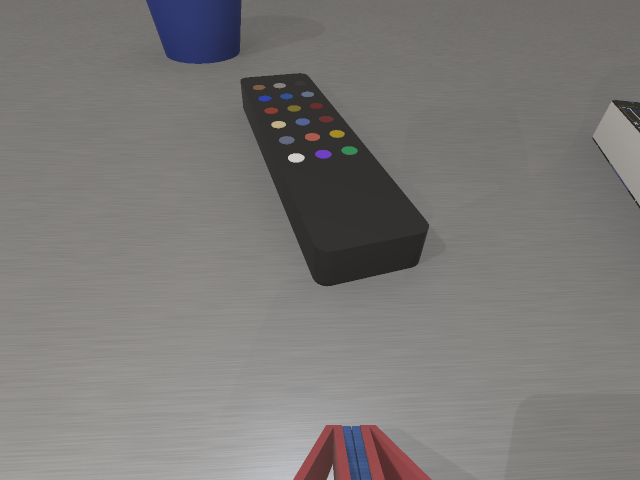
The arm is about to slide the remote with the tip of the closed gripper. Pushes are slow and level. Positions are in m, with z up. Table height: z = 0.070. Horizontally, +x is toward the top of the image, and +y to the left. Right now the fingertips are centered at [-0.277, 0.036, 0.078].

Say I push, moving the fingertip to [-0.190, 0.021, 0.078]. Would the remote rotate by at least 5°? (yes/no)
yes

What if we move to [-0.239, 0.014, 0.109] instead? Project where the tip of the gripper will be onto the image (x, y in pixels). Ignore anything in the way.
[444, 230]

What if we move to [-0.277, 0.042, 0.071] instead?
[322, 454]

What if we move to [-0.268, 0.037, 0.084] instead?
[348, 392]

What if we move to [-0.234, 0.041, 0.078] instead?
[326, 294]
